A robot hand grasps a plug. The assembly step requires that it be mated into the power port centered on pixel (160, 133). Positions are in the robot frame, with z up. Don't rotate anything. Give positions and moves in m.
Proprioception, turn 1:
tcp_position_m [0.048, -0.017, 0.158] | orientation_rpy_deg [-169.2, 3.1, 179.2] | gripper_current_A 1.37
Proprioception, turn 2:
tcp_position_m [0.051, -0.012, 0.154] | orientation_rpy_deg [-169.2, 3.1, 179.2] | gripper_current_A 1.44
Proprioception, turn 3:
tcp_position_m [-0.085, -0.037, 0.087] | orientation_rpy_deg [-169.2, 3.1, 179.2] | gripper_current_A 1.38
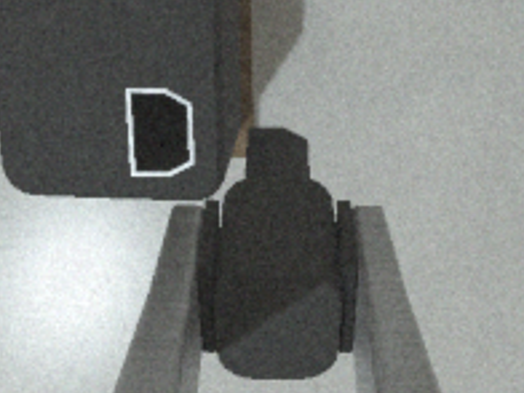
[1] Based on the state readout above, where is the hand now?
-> [-0.085, -0.037, 0.087]

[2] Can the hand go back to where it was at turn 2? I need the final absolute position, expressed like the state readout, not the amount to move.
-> [0.051, -0.012, 0.154]
